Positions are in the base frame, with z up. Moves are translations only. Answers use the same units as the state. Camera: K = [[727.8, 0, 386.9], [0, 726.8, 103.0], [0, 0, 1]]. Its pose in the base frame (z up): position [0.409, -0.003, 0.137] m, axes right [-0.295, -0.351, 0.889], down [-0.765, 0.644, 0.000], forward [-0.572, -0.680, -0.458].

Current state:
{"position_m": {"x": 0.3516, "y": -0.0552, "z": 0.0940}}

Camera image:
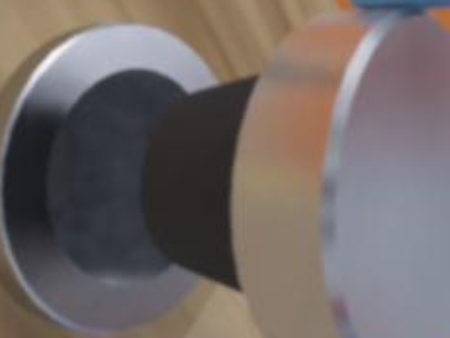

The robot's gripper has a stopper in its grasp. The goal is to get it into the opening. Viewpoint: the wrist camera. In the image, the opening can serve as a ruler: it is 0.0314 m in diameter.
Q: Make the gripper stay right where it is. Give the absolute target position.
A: {"x": 0.3516, "y": -0.0552, "z": 0.0940}
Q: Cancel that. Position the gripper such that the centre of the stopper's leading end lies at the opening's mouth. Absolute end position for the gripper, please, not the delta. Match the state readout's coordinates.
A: {"x": 0.3515, "y": -0.0551, "z": 0.0815}
